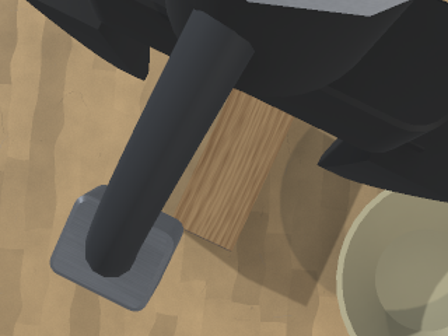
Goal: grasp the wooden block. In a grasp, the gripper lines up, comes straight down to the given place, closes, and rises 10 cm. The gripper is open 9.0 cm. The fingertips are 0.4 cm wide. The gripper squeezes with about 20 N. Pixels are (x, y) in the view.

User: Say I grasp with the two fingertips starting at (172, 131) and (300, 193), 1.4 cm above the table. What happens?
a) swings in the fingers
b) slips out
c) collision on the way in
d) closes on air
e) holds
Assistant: e
